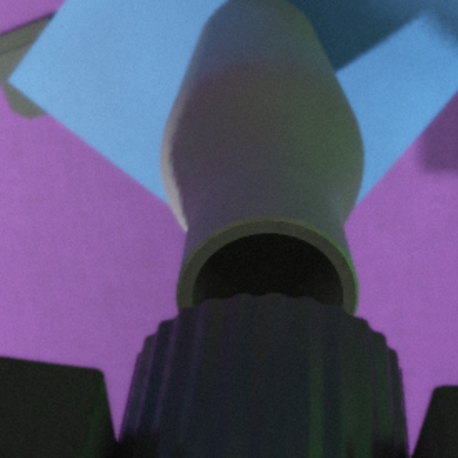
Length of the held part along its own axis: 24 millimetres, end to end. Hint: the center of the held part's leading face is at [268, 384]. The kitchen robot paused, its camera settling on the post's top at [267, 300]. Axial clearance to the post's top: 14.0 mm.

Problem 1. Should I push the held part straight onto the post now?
No. Tilt the held part's rear end 4 degrees to the right and 16 degrees toward the viewer, pivoting on its leading end. Move the held part 1.4 mm toward the viewer. Then push it straight on.

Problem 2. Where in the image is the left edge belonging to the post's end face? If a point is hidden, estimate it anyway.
[179, 303]

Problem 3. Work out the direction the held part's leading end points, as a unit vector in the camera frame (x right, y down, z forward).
[0.10, -0.46, 0.88]

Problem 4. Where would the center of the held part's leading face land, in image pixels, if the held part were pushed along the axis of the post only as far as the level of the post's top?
[266, 311]

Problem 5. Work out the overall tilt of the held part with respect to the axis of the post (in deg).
16 degrees
